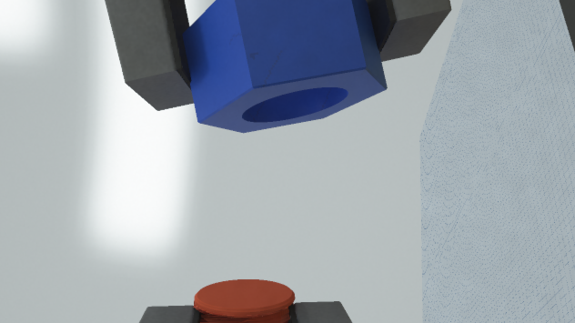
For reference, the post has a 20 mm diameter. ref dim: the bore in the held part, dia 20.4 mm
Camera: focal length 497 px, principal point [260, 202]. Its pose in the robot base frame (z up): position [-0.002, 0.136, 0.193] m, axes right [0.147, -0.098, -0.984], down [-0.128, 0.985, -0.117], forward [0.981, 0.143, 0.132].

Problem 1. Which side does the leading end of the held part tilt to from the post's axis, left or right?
Right

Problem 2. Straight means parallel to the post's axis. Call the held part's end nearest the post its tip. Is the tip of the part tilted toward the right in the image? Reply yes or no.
yes
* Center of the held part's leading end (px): [294, 106]
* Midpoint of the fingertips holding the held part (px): [286, 66]

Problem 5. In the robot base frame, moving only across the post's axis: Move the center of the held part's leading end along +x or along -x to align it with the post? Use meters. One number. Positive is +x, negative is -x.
-0.005

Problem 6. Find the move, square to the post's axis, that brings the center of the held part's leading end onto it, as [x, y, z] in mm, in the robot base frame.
[-5.1, 1.1, 9.3]
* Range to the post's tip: 9.6 cm

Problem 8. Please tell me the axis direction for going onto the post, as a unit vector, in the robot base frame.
[0.00, 0.99, -0.11]
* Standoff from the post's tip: 0.035 m

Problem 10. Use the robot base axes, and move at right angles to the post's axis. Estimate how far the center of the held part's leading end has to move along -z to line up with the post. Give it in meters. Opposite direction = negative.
-0.009

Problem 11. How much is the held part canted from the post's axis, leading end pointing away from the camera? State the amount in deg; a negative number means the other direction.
-11
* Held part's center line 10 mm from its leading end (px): [284, 55]
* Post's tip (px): [244, 292]
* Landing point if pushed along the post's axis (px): [295, 286]

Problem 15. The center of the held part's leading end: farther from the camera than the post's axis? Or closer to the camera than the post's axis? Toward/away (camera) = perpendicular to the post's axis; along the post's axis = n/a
Farther
